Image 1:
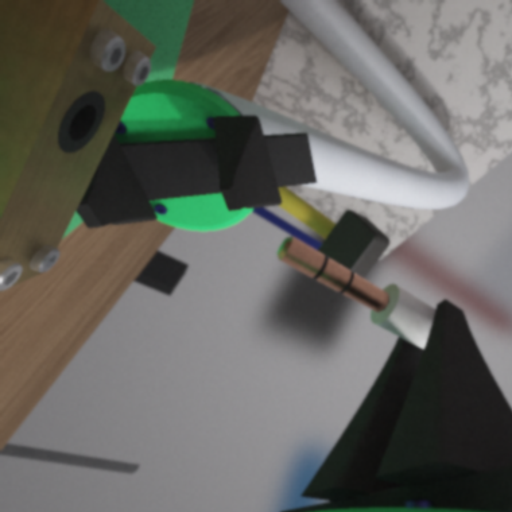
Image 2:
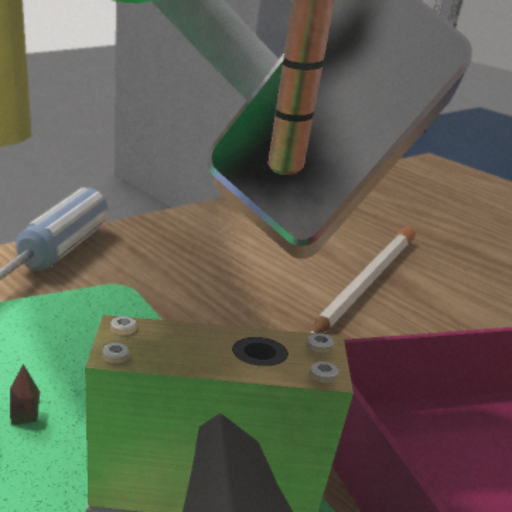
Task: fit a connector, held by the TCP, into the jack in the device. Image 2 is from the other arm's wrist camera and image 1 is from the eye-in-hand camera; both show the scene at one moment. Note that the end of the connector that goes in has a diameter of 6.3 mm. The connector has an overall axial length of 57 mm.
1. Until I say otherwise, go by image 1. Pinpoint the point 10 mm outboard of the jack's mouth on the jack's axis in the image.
(151,163)
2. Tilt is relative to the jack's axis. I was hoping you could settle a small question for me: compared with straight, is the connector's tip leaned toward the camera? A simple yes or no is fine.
Yes
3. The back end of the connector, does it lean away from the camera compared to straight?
Yes
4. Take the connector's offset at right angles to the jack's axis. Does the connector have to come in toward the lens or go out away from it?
out
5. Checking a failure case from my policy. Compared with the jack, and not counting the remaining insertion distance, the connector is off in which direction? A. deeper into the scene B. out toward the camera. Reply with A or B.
B
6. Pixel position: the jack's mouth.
(82,122)
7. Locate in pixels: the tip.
(282,245)
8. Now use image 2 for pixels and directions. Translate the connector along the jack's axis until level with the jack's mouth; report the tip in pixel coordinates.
(254,347)
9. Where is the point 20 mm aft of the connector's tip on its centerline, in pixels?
(306,38)
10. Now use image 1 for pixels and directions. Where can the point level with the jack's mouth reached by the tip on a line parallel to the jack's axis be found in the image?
(75,127)
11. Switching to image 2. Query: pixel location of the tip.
(285,170)
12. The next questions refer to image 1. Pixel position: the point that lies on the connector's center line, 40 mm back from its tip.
(410,318)
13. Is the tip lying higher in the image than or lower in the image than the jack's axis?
Lower
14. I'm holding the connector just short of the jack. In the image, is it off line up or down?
down
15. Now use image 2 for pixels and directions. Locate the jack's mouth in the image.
(260,351)
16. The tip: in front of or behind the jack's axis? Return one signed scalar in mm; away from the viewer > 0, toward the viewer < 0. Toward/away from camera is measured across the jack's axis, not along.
1
